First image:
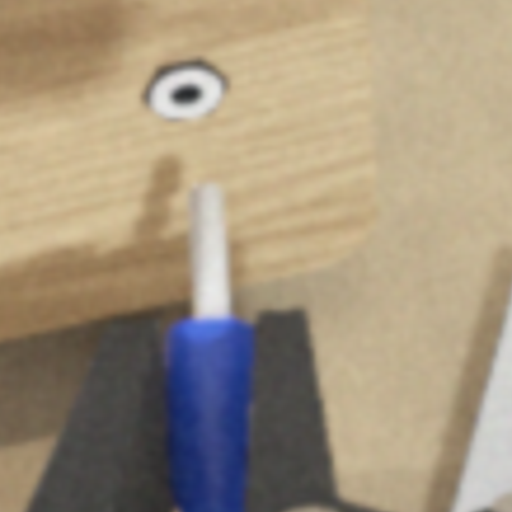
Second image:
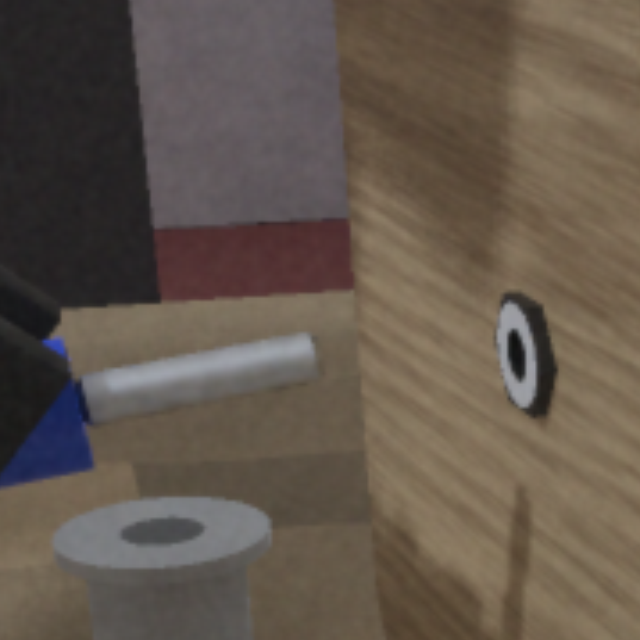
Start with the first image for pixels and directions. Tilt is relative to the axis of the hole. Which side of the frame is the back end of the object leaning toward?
Left
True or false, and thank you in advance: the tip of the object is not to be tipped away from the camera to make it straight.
False
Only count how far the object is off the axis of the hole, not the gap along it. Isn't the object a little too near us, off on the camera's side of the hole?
Yes
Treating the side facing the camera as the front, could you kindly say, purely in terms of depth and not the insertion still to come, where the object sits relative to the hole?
In front of it
